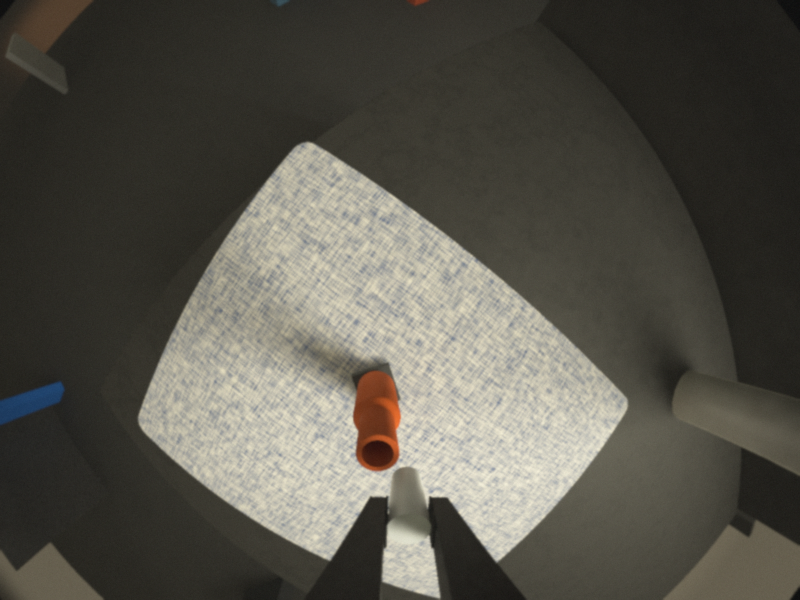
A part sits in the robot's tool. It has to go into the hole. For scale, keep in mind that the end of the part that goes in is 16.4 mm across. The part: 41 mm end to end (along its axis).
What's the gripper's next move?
Tilt the part's back end 4° right and 3° farther from the camera, pivoting on its tip. Shift the part 13 mm left and 11 mm closer to the camera. Then push it straight in.
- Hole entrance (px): (377, 454)
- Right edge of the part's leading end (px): (421, 477)
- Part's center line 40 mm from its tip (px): (409, 528)
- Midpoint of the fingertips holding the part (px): (408, 507)
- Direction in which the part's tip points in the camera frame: [0.00, 0.00, 1.00]
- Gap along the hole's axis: 11 mm
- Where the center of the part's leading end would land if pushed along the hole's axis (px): (404, 468)
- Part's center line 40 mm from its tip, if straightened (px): (415, 531)
